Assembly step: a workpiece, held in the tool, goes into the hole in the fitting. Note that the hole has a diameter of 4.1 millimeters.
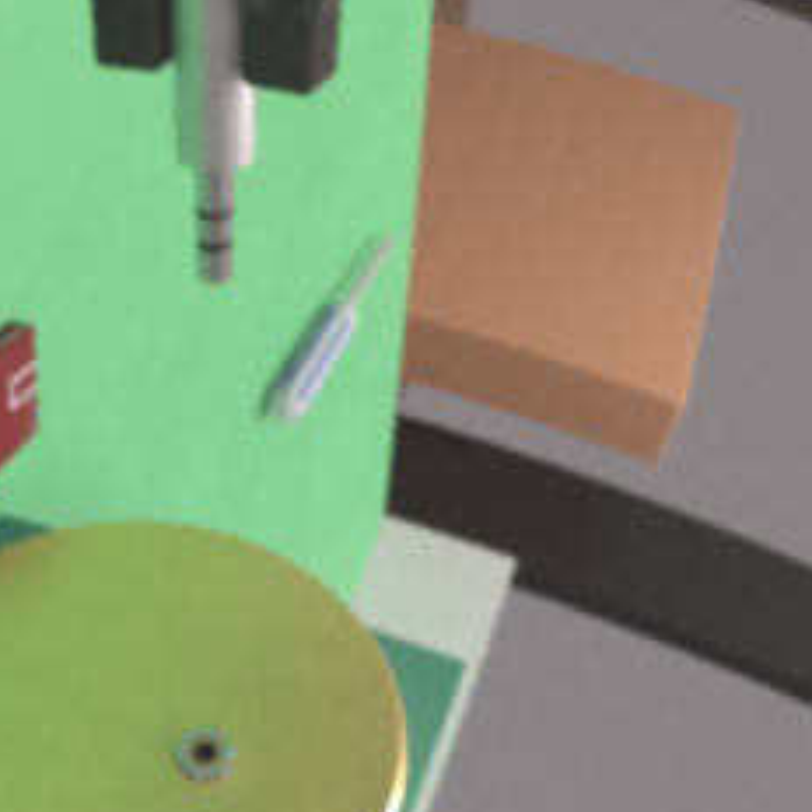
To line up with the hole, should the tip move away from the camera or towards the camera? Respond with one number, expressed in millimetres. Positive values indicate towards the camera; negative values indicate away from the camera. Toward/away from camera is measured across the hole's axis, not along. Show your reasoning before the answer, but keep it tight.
Tip at (214, 279), hole at (205, 752)
Gap along the axis ≈ 87.5 mm
Pushed straight in, it lands at (212, 755)
Its miss has a component of 2.6 px towards the camera
Scale that way ≈ 5.27 px/mm
Offset = 2.6 / 5.27 = 0.5 mm
Answer: -0.5

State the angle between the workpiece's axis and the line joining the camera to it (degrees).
57

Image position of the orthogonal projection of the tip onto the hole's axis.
(202, 276)

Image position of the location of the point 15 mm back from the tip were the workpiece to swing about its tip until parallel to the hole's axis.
(214, 145)
